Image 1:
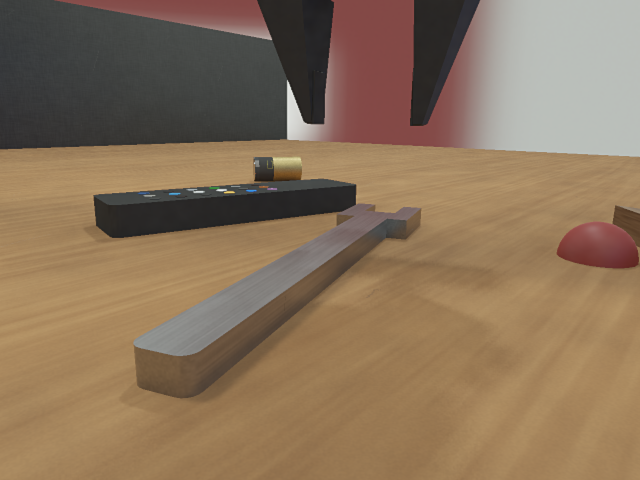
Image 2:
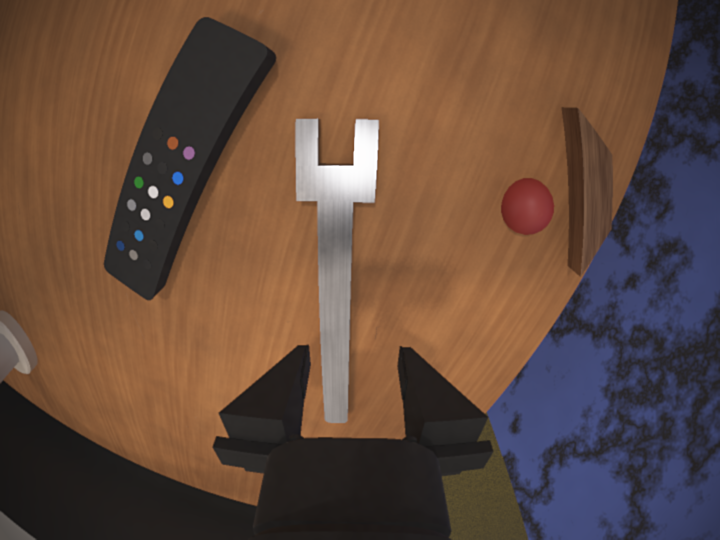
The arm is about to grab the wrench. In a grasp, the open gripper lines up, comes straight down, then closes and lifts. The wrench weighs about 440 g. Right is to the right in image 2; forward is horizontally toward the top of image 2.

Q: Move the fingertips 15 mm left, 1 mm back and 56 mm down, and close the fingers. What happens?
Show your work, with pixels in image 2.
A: Open fingertips: (297, 296) and (364, 297)
Their height above the table: 8 mm
Way in: clear.
The fingers overlap it by 4 mm from their tips.
Width at the pads: 18 mm
Once gripped, the pads press on it head-on.
Weight: about 440 g
Center of mass: (335, 293), 1 mm horizontally from the middle of where it's gripped
The pads can hold that.
Answer: It's held firmly, and lifts cleanly.

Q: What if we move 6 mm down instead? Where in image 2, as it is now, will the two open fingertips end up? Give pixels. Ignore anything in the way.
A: (311, 346) and (397, 347)

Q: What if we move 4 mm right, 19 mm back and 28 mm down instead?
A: (325, 347) and (398, 348)

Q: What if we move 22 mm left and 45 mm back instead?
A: (280, 411) and (353, 415)

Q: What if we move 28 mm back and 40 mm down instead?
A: (321, 346) and (388, 347)

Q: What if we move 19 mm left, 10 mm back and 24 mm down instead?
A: (282, 338) and (357, 341)

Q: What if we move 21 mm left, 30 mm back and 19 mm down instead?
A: (283, 369) and (355, 372)

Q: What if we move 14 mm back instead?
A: (312, 374) and (396, 375)

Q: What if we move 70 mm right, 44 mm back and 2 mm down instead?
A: (440, 407) and (505, 401)
